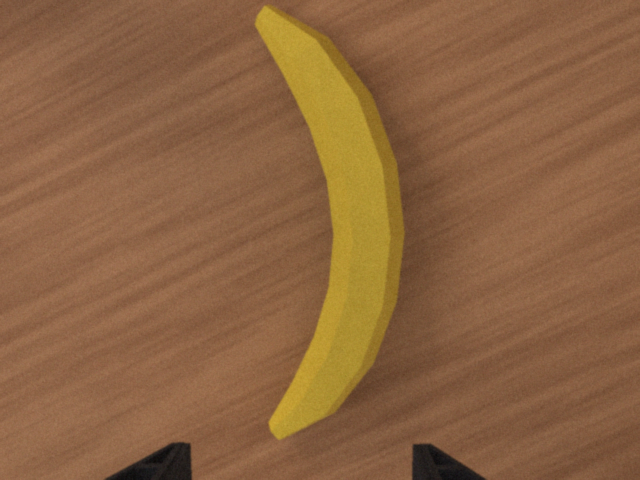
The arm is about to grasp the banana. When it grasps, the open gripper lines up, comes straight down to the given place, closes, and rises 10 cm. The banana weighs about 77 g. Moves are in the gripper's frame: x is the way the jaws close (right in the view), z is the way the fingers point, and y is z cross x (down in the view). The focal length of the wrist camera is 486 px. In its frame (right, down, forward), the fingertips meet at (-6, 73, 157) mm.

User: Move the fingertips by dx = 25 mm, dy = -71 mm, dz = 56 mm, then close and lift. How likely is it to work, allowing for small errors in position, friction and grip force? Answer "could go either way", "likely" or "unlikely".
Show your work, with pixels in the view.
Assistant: Open fingertips: (283, 231) and (453, 230)
Their height above the table: 9 mm
Way in: clear.
The fingers overlap it by 17 mm from their tips.
Width at the pads: 29 mm
Once gripped, the pads press on it head-on.
Weight: about 77 g
Center of mass: (344, 233), 10 mm horizontally from the middle of where it's gripped
The pads can hold that.
Answer: likely

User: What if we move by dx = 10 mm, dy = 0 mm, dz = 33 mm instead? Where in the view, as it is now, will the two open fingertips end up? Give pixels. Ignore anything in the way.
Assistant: (242, 417) and (424, 417)

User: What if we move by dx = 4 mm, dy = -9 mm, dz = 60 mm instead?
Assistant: (237, 369) and (397, 369)

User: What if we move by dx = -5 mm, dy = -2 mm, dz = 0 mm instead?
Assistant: (177, 459) and (397, 460)

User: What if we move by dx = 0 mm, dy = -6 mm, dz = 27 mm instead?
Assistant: (211, 409) and (400, 409)
